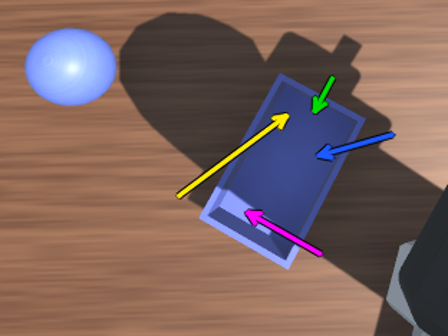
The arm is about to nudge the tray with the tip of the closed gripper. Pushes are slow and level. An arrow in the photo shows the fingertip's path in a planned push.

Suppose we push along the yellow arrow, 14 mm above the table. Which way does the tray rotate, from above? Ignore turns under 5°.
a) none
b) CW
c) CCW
b
